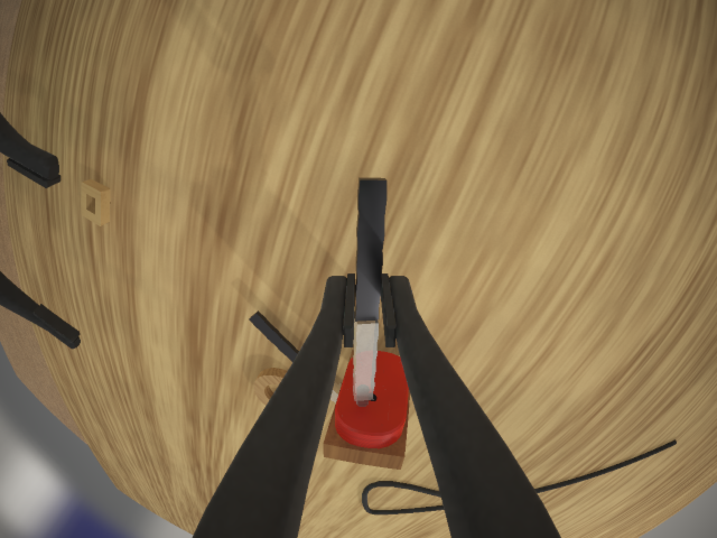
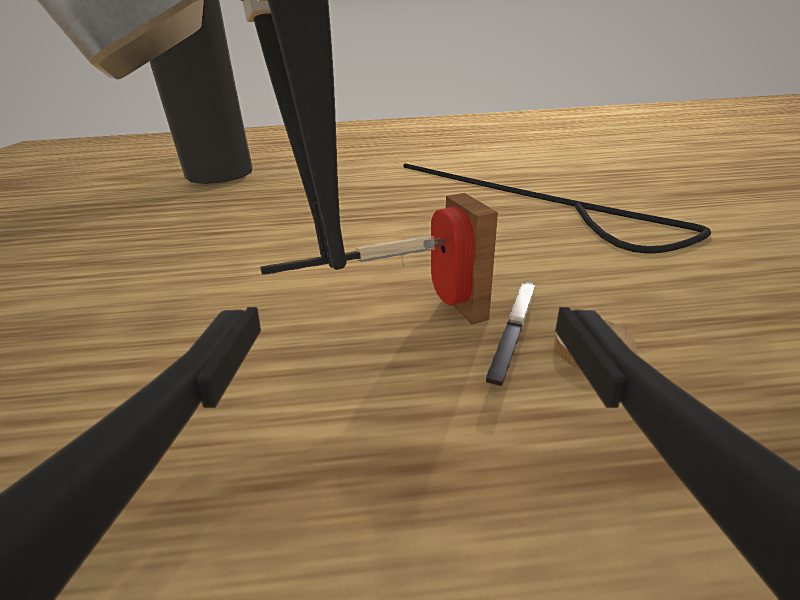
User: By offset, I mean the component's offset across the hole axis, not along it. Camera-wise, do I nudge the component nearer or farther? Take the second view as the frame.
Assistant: farther

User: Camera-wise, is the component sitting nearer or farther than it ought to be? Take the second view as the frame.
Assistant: nearer

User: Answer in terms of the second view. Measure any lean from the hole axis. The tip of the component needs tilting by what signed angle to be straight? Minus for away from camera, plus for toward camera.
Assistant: +2.7°

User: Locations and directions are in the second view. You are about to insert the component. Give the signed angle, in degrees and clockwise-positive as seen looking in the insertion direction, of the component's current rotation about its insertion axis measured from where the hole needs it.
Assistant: -17.1°

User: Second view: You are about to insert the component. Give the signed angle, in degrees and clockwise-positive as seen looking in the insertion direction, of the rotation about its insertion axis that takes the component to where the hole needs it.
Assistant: +17.1°

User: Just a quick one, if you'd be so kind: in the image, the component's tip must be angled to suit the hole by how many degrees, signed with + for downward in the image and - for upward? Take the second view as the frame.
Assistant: -2.2°

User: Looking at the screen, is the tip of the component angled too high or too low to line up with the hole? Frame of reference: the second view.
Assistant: Too low

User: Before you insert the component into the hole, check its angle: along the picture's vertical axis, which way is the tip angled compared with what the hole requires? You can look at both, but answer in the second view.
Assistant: Down

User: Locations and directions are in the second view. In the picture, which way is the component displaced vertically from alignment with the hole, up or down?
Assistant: Up

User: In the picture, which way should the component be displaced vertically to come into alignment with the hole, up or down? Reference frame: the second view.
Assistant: Down

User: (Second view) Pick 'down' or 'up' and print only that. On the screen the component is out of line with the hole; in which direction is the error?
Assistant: up
